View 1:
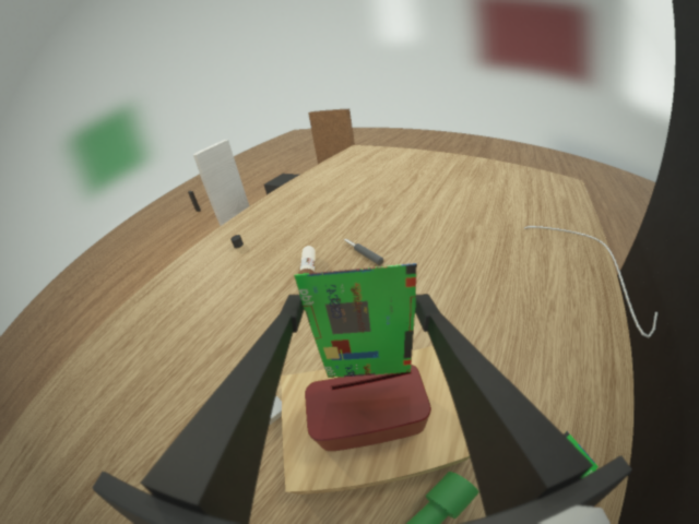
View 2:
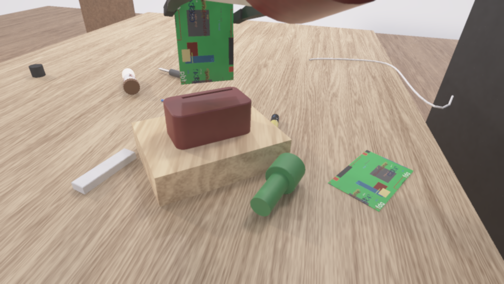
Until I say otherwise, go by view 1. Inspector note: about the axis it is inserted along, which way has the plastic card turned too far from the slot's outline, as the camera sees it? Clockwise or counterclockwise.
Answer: clockwise
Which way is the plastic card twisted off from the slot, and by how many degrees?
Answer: Clockwise, 8°
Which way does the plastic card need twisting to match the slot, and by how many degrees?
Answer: Counterclockwise, 8°
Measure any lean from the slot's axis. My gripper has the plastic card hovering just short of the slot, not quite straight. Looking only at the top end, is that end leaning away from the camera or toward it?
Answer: Away from the camera.
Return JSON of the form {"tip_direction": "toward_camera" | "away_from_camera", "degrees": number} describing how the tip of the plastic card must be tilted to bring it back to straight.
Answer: {"tip_direction": "away_from_camera", "degrees": 4}
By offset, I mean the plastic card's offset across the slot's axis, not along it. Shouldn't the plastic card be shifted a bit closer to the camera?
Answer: No
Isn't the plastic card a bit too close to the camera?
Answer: Yes
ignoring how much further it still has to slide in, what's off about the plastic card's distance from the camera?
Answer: it's too close
